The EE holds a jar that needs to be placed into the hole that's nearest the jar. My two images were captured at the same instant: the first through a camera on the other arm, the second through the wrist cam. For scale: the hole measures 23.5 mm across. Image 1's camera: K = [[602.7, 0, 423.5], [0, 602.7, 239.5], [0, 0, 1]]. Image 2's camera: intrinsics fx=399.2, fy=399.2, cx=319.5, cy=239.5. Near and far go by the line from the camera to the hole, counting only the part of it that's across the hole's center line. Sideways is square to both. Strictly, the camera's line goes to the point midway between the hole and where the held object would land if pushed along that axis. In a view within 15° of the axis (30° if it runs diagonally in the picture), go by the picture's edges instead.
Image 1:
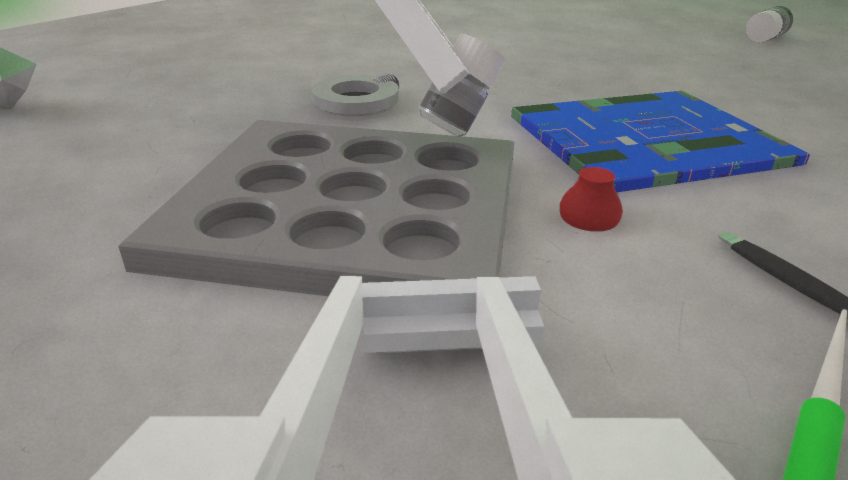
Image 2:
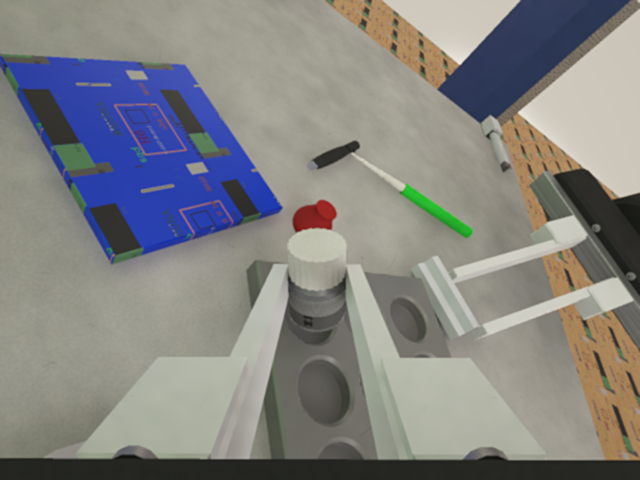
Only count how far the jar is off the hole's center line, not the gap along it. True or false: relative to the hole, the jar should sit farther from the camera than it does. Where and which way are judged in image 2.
True
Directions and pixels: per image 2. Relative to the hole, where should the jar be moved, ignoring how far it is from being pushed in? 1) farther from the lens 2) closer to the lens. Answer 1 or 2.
1
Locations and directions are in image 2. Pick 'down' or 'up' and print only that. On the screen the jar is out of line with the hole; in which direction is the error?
down
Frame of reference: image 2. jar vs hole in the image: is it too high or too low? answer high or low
low
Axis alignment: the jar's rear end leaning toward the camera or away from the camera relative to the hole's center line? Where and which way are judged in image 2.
toward
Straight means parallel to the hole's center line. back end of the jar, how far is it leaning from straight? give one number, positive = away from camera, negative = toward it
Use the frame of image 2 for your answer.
-11°
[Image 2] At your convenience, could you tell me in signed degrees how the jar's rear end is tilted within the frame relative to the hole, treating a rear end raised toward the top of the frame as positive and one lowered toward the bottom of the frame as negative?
+34°
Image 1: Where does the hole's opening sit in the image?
(448, 155)
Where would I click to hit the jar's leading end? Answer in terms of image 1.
(439, 126)
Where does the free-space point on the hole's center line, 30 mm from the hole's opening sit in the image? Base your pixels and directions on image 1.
(451, 78)
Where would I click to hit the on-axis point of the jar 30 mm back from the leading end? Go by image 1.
(478, 55)
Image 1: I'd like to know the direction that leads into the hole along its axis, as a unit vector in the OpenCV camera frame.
[-0.02, 0.84, 0.54]
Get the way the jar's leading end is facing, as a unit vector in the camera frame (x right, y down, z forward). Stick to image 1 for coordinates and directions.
[-0.48, 0.86, 0.14]
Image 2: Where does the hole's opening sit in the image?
(311, 315)
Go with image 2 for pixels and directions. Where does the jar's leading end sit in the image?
(316, 315)
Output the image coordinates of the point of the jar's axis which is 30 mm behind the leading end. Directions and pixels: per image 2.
(316, 252)
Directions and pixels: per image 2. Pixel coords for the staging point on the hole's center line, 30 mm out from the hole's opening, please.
(354, 282)
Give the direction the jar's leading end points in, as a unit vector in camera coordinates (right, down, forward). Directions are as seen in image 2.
[0.00, 0.82, 0.57]
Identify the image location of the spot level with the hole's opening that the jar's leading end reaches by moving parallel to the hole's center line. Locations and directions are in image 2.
(303, 325)
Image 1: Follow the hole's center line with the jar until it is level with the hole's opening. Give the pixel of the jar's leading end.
(438, 150)
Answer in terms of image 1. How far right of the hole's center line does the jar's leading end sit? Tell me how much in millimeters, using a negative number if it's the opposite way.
-4
